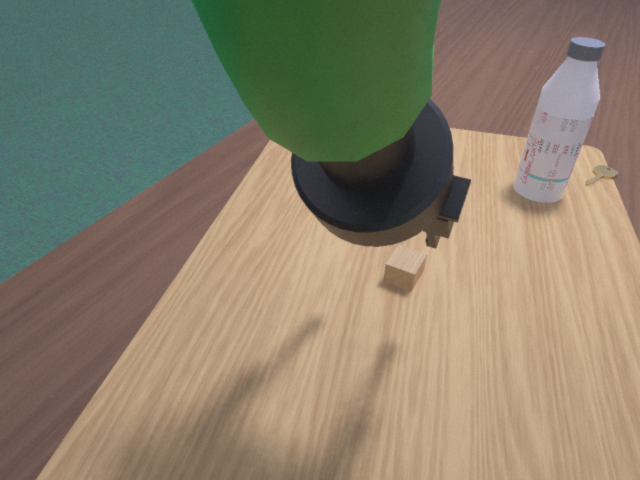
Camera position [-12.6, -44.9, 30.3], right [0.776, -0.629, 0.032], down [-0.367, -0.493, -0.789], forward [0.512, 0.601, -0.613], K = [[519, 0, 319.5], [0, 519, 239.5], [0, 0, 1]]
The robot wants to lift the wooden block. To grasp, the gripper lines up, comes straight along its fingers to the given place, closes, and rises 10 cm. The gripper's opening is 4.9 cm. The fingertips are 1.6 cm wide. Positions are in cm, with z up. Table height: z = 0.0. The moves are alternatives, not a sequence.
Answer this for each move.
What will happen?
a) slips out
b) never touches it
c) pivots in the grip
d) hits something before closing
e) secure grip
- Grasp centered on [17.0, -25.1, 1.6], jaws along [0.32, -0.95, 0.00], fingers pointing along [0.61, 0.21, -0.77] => d
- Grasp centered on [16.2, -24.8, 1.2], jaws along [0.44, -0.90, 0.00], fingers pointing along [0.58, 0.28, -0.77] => d
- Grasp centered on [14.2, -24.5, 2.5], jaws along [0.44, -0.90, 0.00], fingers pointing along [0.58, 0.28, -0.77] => b
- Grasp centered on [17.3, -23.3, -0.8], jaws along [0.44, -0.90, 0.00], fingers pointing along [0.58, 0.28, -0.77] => d
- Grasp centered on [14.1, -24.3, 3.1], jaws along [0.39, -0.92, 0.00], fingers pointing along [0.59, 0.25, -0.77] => b
